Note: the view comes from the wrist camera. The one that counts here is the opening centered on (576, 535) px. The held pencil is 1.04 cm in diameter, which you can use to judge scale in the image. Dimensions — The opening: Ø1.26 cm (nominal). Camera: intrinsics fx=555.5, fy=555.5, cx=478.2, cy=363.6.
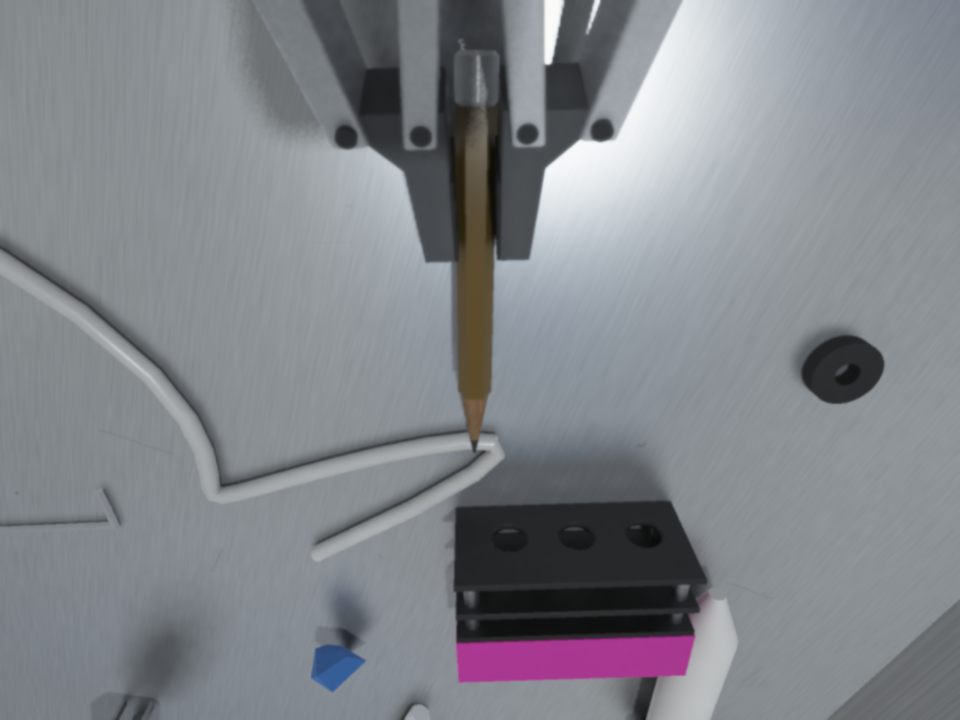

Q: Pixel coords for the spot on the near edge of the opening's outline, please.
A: (577, 548)
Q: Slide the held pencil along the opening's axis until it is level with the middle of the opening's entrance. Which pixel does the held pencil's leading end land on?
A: (477, 535)
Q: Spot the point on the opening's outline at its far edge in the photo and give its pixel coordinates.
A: (575, 522)
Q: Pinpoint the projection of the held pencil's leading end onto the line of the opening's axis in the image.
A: (583, 451)
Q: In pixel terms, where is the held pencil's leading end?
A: (474, 452)
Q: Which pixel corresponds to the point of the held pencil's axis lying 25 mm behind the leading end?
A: (474, 387)
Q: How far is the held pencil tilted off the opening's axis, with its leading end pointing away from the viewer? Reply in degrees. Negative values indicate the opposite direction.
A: 0
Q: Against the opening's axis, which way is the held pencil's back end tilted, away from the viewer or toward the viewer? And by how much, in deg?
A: 0°
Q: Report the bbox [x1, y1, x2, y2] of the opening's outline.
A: [559, 522, 594, 548]
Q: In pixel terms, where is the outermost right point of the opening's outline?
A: (594, 536)
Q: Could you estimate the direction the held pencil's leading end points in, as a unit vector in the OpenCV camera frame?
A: [-0.01, 0.88, 0.48]
